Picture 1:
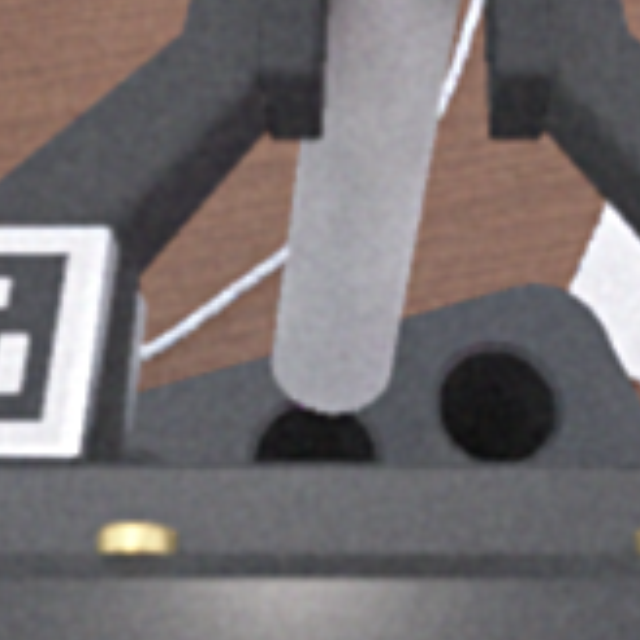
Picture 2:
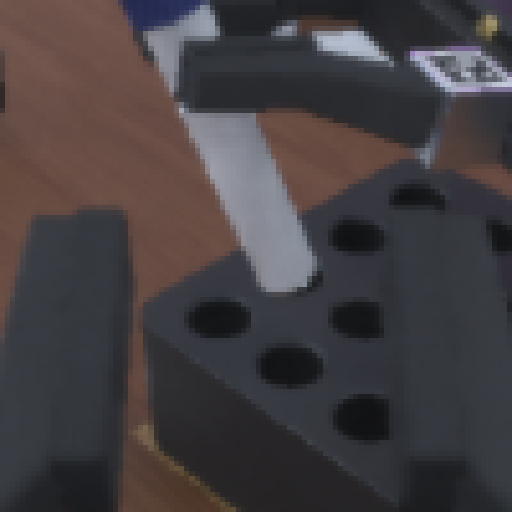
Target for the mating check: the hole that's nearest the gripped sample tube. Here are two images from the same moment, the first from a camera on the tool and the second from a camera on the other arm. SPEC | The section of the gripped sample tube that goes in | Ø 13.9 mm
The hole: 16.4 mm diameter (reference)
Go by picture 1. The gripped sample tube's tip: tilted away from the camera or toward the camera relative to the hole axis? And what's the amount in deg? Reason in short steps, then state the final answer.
Tip at (330, 370)
30 mm back along its center line: (362, 166)
If it were straight, that would be at (333, 231)
The difference has a component of 73.8 px away from the camera
At about 8.08 px/mm, that's 73.8 / 8.08 = 9.1 mm
Its rear end leans asin(9.1 / 30) = 18° that way, so its tip points toward the camera
=> toward, 18°
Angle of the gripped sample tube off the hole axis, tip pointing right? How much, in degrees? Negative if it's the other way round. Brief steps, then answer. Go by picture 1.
Tip at (330, 370)
30 mm back along its center line: (362, 166)
If it were straight, that would be at (333, 231)
The difference has a component of 29.2 px right
At about 9.57 px/mm, that's 29.2 / 9.57 = 3.1 mm
Its rear end leans asin(3.1 / 30) = 6° that way, so its tip points left
=> -6
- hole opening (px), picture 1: (315, 458)
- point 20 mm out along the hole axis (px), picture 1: (316, 388)
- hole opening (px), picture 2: (290, 362)
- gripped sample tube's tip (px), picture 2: (288, 275)
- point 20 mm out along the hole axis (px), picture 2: (290, 298)
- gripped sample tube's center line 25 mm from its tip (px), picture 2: (252, 192)
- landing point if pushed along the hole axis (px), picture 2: (289, 358)
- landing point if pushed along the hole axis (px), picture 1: (327, 461)
